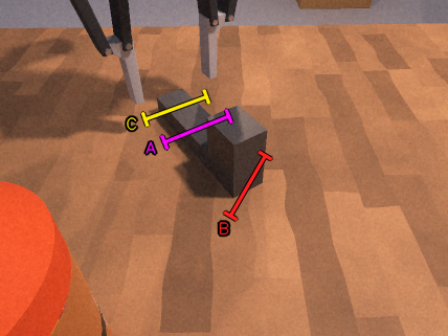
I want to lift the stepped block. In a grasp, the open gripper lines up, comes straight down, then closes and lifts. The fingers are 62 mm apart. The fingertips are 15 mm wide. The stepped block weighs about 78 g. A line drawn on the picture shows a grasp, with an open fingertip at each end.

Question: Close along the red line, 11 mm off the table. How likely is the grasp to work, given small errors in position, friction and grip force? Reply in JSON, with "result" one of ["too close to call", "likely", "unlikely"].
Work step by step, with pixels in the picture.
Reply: Open fingertips: [230, 215] and [265, 155]
Way in: clear.
The fingers overlap it by 40 mm from their tips.
They meet a corner or a slope.
That's too steep for friction to hold.
Answer: {"result": "unlikely"}
